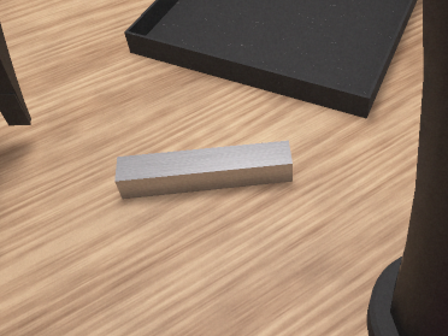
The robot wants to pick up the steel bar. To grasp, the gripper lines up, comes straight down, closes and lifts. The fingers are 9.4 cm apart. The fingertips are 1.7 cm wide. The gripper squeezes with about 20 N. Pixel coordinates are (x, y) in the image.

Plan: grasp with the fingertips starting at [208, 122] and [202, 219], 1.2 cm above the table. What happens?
It's held firmly, and lifts cleanly.
